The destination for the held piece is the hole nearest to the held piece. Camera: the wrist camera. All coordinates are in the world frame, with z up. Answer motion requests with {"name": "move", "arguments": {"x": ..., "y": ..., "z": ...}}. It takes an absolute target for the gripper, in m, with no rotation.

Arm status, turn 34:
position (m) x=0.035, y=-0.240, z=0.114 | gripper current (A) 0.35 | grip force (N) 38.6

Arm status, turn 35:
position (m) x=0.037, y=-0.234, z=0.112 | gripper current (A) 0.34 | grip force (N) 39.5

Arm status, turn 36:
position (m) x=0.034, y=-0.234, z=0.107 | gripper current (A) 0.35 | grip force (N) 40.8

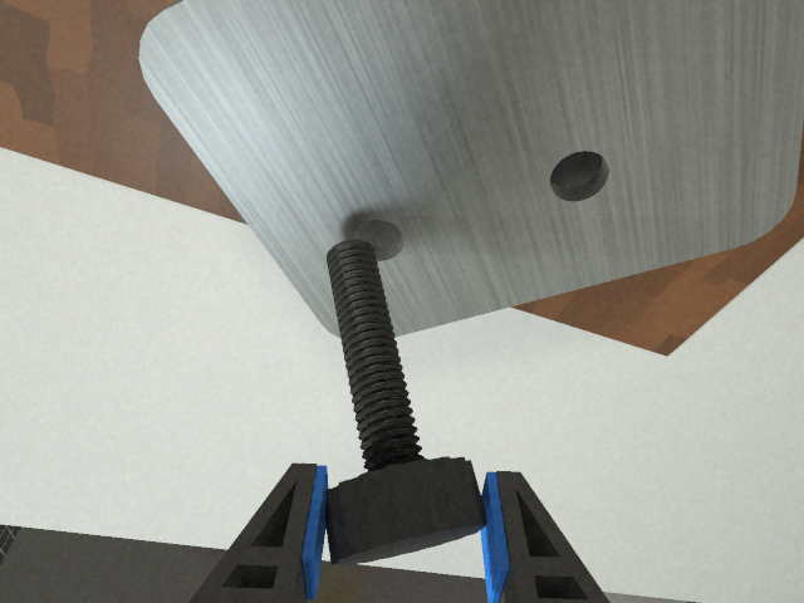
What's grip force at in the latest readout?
40.8 N
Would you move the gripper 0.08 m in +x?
{"name": "move", "arguments": {"x": 0.114, "y": -0.234, "z": 0.107}}
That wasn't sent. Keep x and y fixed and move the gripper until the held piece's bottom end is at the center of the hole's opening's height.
{"name": "move", "arguments": {"x": 0.034, "y": -0.234, "z": 0.102}}
